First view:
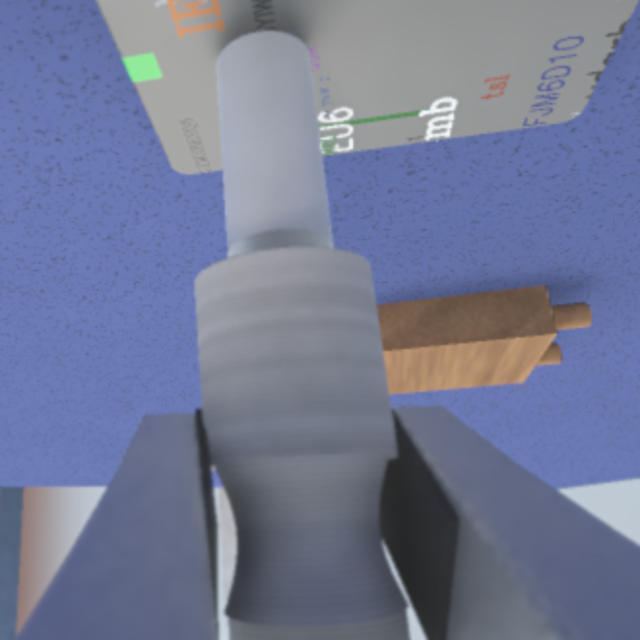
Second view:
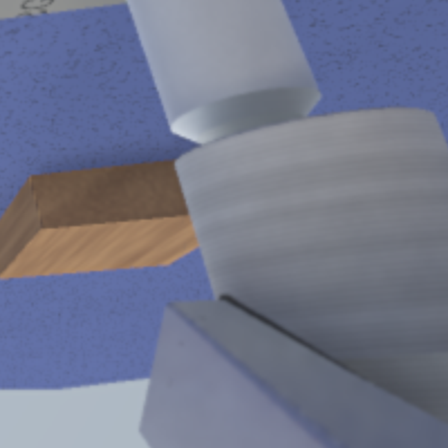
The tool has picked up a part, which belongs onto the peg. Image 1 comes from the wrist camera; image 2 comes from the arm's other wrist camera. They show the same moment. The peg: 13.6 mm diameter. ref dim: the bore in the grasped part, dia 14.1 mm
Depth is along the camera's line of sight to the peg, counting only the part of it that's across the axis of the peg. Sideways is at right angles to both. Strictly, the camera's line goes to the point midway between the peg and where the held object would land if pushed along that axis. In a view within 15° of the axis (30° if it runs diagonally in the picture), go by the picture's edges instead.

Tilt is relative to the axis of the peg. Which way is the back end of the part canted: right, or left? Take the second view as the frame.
It's canted left.
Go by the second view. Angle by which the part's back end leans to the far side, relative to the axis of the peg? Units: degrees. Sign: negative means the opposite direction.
3.8
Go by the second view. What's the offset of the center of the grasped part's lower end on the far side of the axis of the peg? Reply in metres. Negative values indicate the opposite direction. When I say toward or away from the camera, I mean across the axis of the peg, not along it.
-0.0051
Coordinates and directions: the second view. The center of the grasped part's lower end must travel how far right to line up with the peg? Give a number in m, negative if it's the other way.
-0.0032
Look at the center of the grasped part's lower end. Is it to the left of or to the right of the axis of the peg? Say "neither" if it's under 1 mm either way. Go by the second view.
right
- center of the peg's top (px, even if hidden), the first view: (281, 265)
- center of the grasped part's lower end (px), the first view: (281, 275)
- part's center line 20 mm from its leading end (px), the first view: (298, 447)
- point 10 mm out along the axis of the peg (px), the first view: (288, 339)
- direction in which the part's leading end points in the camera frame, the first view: [-0.05, -0.94, 0.33]
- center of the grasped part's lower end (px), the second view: (294, 141)
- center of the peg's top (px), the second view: (249, 129)
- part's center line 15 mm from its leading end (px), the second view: (346, 287)
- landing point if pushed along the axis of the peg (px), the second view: (281, 107)
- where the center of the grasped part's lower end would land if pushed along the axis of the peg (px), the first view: (278, 246)
